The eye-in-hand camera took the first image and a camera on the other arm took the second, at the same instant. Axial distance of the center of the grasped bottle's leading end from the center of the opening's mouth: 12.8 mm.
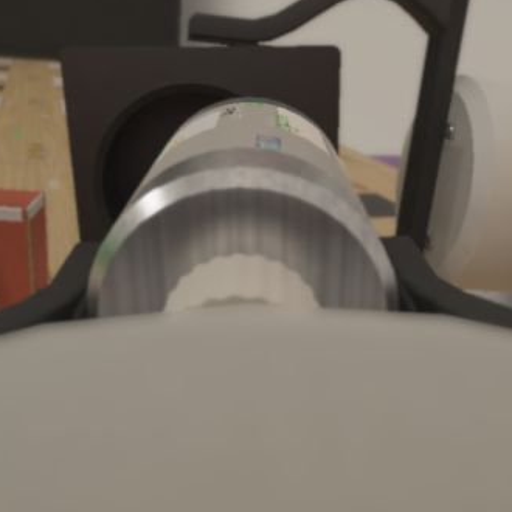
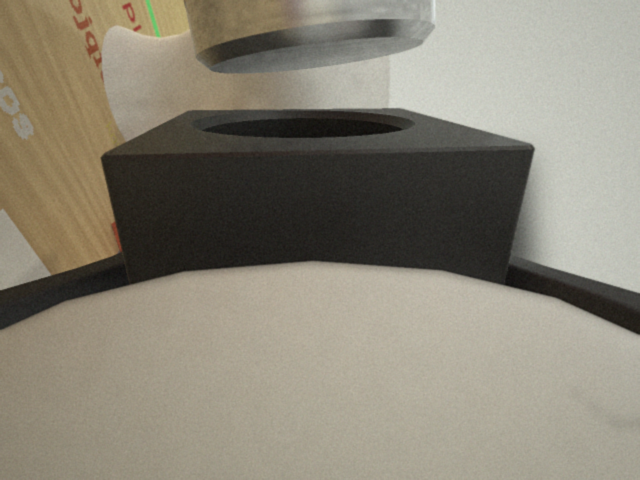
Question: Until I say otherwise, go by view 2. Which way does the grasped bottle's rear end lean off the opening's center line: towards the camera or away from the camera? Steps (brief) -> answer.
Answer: If it were straight, the grasped bottle would be seen about 92° from end-on
It's seen about 96° from end-on
Its rear end leans 96 - 92 = 4° away from the camera, so its leading end points towards the camera
Answer: Away
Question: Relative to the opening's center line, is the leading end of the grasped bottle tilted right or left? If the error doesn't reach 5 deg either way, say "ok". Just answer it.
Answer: Right
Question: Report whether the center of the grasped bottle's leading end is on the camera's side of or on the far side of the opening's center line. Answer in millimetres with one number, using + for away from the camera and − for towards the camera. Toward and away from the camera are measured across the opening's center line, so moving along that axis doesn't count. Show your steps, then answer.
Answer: Leading end at (315,58), opening at (303,120)
Gap along the axis ≈ 12.8 mm
Pushed straight in, it lands at (315,128)
Its miss has a component of 7.7 px towards the camera
Scale that way ≈ 0.58 px/mm
Offset = 7.7 / 0.58 = 13.3 mm
Answer: -13.3
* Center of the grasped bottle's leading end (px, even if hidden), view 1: (250,190)
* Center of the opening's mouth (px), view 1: (194,187)
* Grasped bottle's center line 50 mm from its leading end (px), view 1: (245,279)
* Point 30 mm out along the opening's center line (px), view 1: (191,213)
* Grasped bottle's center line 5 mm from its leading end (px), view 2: (312,29)
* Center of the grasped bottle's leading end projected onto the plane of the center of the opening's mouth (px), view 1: (247,181)
